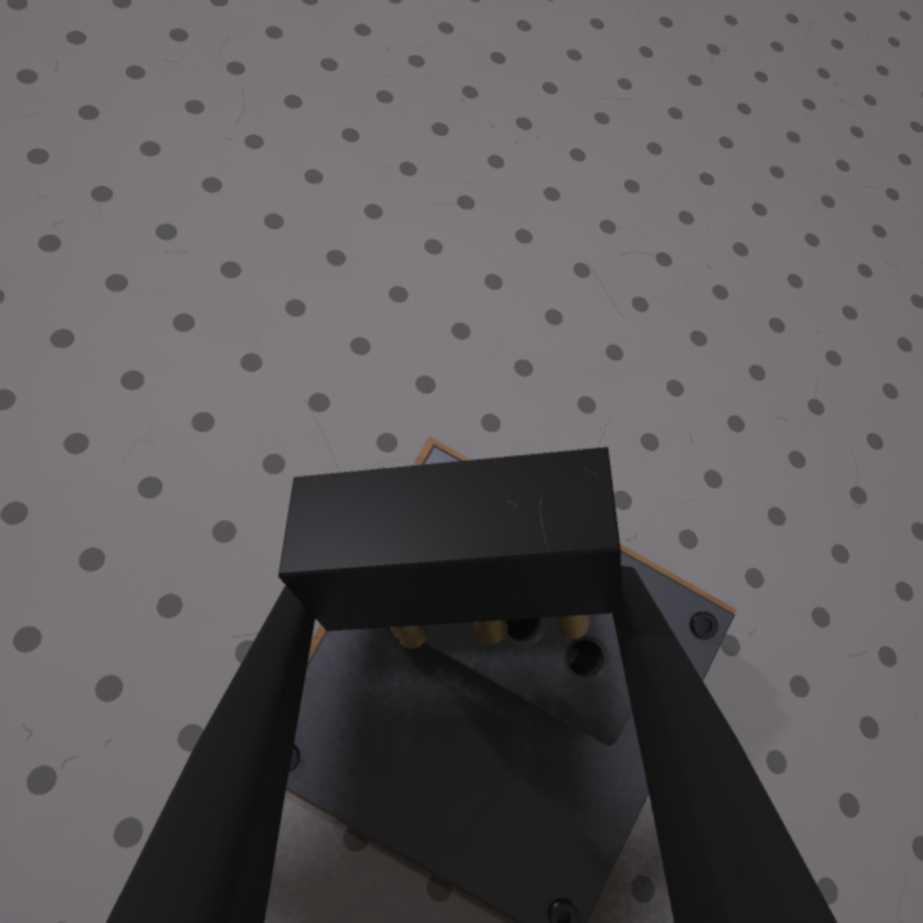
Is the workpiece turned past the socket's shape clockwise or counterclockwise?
counterclockwise
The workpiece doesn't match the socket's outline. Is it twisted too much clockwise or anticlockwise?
anticlockwise
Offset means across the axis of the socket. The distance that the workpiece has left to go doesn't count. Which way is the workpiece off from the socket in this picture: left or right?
left
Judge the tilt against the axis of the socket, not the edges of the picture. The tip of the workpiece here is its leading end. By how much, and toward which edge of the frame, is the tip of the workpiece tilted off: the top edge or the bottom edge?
25° toward the bottom edge
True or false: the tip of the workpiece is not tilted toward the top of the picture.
True
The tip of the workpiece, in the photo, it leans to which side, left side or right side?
right
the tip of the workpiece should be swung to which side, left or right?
left
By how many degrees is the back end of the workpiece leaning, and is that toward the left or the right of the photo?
14°, toward the left.
